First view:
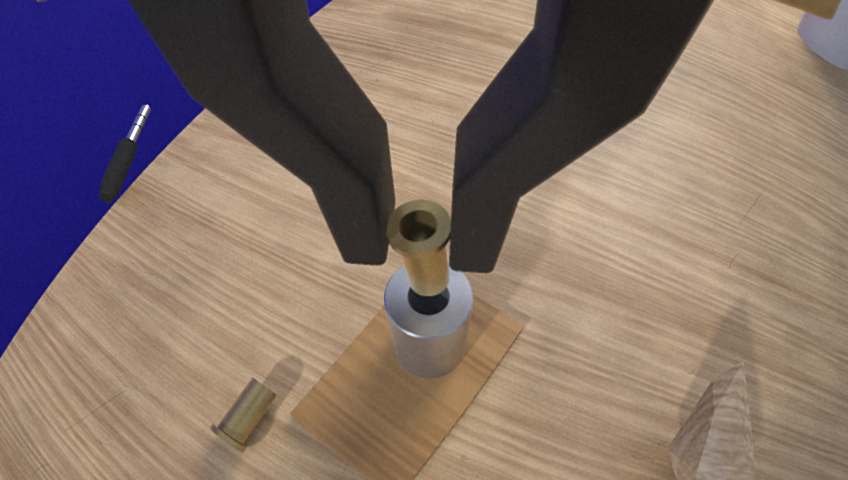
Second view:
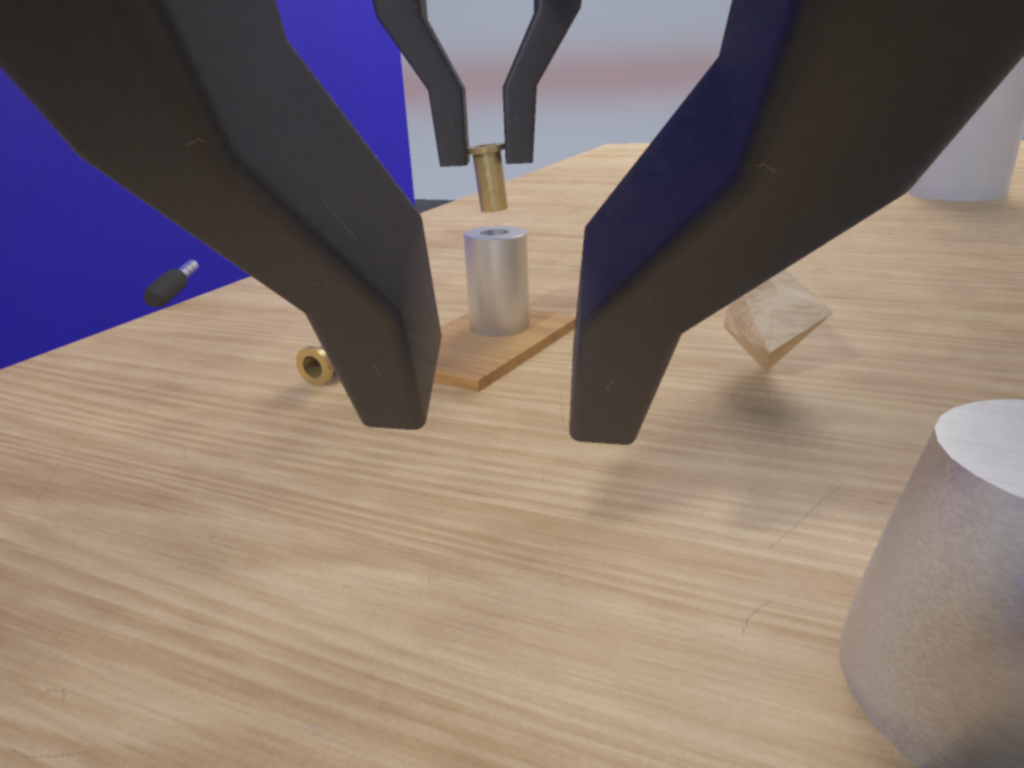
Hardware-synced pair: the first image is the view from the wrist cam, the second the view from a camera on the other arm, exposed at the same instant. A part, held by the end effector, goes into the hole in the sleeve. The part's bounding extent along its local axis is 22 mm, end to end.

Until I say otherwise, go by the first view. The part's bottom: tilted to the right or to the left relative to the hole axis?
right
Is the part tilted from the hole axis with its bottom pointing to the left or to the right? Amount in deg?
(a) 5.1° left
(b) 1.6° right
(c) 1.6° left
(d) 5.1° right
d
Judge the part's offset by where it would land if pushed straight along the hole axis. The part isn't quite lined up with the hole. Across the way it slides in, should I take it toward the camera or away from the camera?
toward
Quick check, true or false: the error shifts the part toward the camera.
False
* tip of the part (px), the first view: (429,277)
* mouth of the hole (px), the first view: (428,296)
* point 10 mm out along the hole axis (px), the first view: (428,277)
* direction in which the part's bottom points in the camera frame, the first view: [0.10, 0.56, 0.82]
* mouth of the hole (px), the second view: (495,232)
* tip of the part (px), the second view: (494,209)
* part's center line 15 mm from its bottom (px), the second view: (488,167)
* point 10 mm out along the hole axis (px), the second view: (493,204)
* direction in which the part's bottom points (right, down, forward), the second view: [0.13, 0.91, 0.40]
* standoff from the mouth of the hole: 0.8 cm
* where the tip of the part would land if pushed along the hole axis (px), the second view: (495,231)
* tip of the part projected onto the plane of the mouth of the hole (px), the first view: (429,292)
